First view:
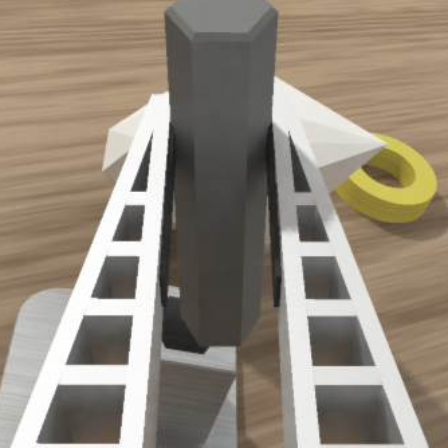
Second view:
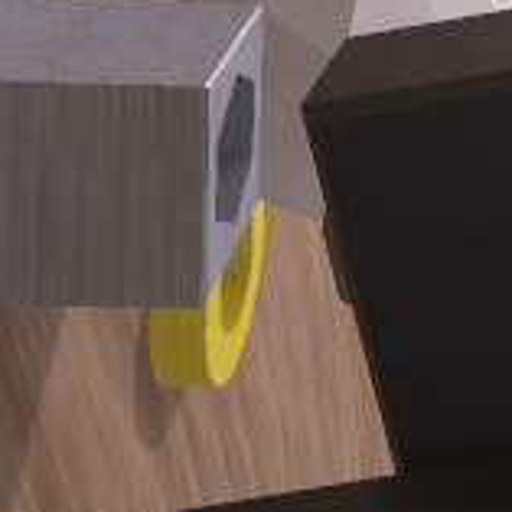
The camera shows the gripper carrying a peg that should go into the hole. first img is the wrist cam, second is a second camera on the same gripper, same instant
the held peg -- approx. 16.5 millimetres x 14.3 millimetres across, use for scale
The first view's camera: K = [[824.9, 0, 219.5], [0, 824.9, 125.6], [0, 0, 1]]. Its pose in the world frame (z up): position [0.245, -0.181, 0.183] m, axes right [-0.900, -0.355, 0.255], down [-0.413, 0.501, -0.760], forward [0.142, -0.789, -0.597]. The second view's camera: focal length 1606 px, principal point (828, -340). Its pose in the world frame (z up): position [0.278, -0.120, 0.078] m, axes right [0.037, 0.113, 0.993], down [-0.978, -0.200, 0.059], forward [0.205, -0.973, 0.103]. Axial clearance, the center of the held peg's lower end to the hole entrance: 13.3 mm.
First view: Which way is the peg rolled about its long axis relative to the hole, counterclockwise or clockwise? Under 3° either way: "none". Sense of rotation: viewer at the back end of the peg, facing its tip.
none

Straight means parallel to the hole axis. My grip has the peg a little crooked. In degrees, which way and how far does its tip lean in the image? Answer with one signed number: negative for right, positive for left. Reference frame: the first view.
-12.7°

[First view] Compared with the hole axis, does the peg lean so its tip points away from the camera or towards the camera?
away

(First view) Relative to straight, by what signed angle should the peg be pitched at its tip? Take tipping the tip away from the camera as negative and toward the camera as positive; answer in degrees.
+9.0°

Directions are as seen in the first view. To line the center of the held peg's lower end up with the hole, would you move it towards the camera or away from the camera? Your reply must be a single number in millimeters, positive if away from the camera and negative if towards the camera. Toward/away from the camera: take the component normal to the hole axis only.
6.3

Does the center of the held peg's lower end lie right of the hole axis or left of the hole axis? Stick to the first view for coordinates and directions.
right

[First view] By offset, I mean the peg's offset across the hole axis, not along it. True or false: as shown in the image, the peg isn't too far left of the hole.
True
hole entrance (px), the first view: (185, 324)
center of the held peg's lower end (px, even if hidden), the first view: (220, 319)
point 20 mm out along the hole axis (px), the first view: (207, 265)
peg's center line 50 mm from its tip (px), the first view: (220, 148)
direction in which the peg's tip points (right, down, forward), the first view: [0.00, 0.73, 0.68]
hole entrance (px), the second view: (235, 148)
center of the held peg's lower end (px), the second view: (348, 229)
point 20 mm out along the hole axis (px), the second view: (428, 154)
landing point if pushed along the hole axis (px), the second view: (214, 226)
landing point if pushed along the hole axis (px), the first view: (204, 356)
